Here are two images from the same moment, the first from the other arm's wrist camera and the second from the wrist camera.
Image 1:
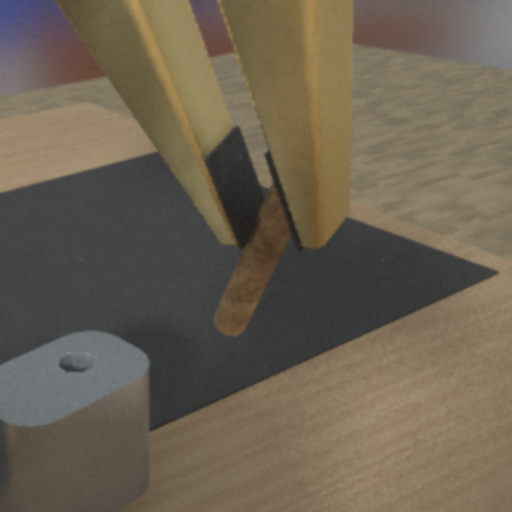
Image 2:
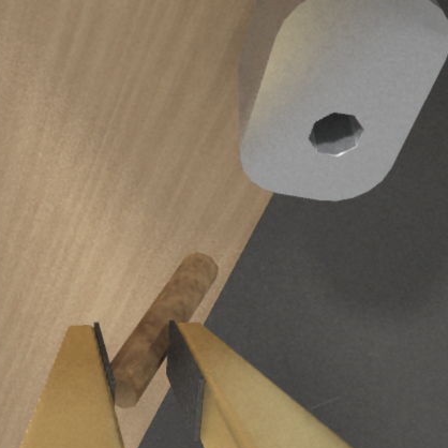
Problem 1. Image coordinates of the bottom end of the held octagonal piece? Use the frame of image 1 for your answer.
(228, 324)
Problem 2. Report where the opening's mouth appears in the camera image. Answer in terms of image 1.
(76, 361)
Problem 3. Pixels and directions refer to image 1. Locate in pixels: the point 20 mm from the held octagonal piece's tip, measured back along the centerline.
(259, 257)
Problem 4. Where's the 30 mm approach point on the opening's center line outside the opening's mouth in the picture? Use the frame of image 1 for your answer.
(67, 237)
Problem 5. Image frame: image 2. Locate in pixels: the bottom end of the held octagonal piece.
(201, 267)
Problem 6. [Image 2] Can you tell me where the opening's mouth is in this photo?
(335, 134)
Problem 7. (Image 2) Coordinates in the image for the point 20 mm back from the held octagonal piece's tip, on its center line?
(162, 325)
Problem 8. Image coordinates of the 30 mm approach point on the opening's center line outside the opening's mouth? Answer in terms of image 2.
(359, 240)
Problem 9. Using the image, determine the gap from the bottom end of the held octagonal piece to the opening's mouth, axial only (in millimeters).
2.8 mm
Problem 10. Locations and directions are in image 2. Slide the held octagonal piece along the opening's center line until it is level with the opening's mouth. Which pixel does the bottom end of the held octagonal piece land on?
(201, 258)
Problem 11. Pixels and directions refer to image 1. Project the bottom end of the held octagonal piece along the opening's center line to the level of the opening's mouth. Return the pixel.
(227, 334)
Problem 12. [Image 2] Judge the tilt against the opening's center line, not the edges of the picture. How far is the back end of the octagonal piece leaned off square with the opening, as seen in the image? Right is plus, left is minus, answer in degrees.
-19°
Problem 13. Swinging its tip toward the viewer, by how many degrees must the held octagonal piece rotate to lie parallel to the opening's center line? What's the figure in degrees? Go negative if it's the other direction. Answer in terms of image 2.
6
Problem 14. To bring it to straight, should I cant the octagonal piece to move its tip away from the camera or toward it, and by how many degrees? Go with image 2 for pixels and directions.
Tip toward the camera, 6°
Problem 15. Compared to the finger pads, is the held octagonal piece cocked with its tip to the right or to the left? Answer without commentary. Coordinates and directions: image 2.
right
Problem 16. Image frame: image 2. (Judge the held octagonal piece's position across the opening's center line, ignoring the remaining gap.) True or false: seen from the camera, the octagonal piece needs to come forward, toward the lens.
True
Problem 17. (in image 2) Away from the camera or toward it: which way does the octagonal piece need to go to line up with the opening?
toward
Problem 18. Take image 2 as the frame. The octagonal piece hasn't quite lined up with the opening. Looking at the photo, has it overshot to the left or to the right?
It has overshot to the left.
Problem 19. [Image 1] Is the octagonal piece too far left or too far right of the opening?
right
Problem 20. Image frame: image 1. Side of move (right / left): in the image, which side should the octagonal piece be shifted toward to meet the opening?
Left
